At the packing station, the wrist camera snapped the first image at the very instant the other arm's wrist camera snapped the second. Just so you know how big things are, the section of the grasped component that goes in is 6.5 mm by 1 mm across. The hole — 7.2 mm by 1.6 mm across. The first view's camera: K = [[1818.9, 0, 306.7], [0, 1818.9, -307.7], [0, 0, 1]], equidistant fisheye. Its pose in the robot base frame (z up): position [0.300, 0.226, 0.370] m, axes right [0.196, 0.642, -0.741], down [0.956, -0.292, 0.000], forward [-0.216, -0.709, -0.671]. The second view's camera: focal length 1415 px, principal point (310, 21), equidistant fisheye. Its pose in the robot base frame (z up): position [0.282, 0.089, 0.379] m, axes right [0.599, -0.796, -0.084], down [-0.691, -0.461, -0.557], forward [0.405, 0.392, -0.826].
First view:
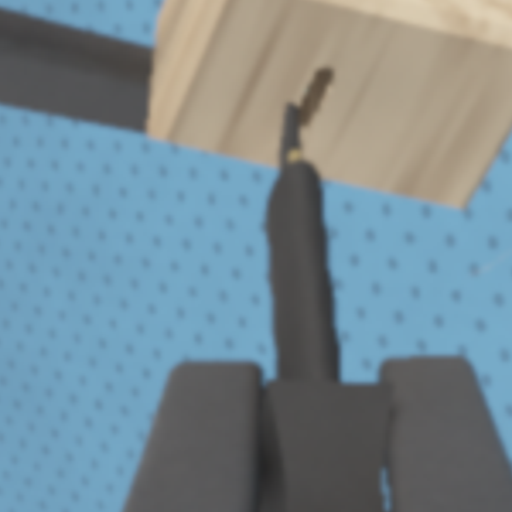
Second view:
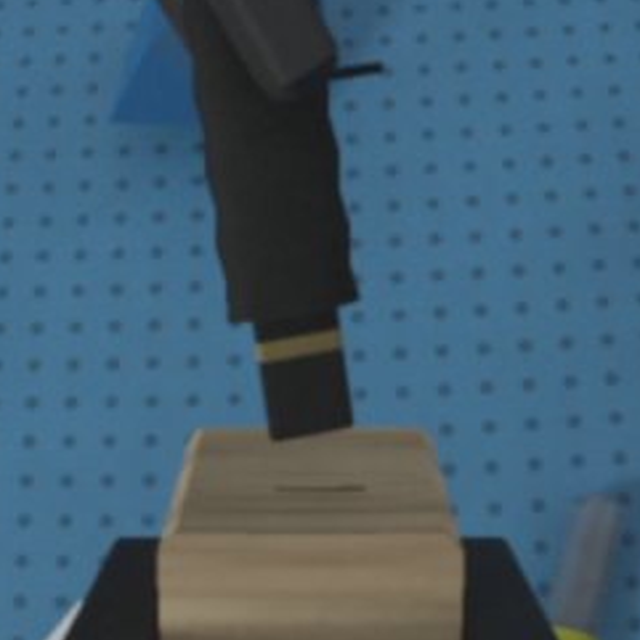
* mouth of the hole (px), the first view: (313, 98)
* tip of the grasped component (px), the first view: (287, 132)
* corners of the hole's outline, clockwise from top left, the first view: (319, 66), (338, 71), (309, 129), (290, 124)
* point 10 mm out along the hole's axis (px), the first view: (315, 187)
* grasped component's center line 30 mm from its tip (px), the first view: (311, 407)
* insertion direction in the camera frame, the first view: [-0.01, -0.52, 0.85]
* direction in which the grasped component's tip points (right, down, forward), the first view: [-0.06, -0.41, 0.91]
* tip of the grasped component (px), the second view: (312, 433)
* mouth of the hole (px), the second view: (319, 487)
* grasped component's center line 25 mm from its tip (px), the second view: (264, 106)
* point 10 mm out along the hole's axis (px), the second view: (319, 365)
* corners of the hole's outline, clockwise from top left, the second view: (274, 484), (365, 484), (365, 491), (273, 491)
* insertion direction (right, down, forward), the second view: [0.00, 1.00, 0.01]
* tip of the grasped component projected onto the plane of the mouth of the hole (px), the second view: (312, 498)
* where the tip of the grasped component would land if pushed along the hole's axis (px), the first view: (287, 86)

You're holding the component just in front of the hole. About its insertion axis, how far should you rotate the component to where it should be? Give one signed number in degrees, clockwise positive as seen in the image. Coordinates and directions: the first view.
+12°

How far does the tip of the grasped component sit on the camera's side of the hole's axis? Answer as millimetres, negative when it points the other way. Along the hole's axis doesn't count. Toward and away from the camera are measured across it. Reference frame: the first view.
+1

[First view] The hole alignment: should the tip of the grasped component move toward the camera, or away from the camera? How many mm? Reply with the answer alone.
away, 1 mm

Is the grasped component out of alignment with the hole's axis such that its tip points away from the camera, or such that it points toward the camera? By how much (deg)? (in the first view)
away, 8°

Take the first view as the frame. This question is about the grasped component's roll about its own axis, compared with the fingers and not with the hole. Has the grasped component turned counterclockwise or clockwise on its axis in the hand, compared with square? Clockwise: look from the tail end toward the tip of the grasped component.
clockwise

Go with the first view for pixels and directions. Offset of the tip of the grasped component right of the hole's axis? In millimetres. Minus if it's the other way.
-2

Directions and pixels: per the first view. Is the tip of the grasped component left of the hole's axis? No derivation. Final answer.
yes

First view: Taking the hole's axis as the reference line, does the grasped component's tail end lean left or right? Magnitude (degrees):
right, 3°

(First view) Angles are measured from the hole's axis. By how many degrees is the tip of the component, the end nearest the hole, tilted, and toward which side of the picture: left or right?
3° to the left
